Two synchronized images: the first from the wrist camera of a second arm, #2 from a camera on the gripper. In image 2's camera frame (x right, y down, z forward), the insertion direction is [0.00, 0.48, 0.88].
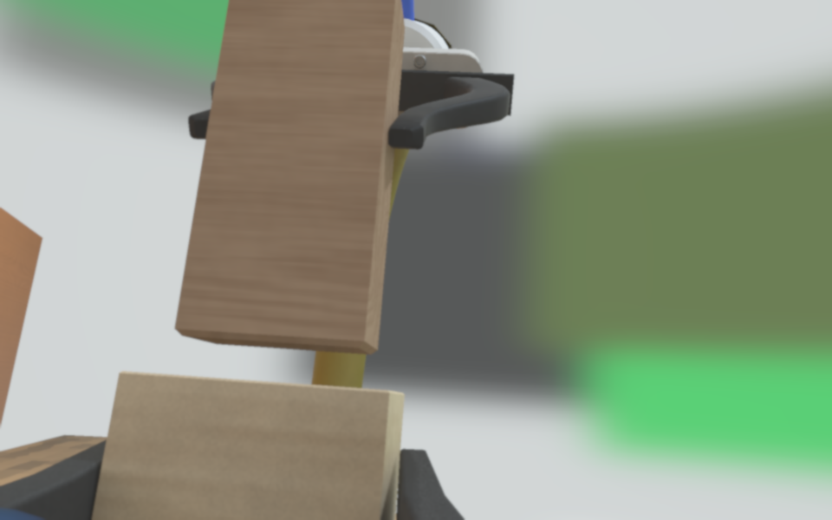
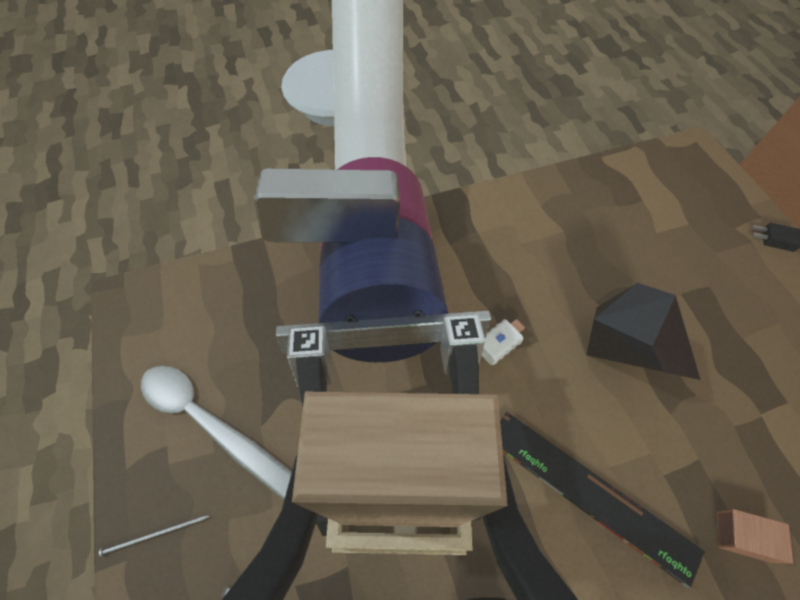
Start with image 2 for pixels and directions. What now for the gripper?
It's lined up and straight, so guide it straight in.
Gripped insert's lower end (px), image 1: (282, 345)
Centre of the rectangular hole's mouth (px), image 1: (278, 383)
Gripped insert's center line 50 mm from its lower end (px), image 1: (309, 124)
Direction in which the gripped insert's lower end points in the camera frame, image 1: [-0.07, 0.97, -0.23]
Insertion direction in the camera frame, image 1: [-0.07, 0.97, -0.23]
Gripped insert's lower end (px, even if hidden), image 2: (399, 493)
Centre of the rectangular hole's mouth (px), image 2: (399, 497)
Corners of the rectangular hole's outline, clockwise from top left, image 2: (345, 463), (455, 465), (457, 534), (340, 532)
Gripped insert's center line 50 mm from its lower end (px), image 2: (400, 471)
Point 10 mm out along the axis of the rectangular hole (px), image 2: (399, 494)
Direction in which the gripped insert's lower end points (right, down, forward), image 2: [0.00, 0.48, 0.88]
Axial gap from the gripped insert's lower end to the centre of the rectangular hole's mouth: 7.5 mm
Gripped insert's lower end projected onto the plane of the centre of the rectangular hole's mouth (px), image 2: (399, 496)
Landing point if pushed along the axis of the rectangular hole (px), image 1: (277, 383)
